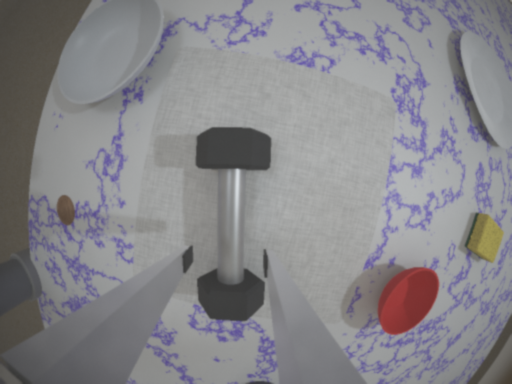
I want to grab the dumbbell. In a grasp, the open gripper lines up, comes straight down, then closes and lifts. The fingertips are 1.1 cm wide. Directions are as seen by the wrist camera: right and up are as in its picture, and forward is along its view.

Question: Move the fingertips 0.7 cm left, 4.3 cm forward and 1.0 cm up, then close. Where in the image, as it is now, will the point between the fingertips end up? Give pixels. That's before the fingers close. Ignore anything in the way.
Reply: (225, 228)

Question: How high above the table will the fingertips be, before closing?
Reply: 3.9 cm

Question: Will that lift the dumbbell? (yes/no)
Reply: no

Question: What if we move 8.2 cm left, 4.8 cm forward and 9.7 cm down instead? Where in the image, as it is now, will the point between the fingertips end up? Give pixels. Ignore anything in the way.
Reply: (158, 325)

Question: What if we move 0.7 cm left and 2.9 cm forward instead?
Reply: (223, 244)

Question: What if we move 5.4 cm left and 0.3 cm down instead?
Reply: (150, 255)

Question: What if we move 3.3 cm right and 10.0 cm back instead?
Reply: (323, 372)
